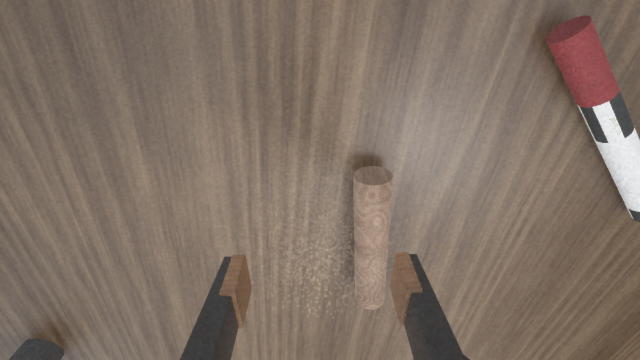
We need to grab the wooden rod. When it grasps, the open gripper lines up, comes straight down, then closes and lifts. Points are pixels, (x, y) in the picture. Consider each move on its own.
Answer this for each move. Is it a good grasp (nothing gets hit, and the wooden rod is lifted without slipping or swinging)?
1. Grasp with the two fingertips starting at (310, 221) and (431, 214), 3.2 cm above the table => No
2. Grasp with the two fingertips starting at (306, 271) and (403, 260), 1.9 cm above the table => No
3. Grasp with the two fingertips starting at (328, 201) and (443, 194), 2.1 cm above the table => No
